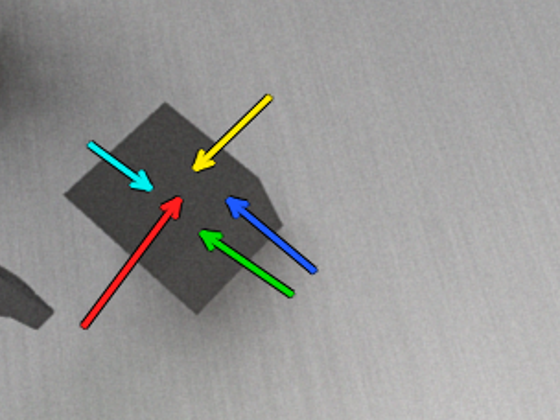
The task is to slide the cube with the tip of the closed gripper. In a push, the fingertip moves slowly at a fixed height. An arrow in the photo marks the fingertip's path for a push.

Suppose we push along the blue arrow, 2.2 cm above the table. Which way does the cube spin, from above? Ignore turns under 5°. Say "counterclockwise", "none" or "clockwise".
counterclockwise
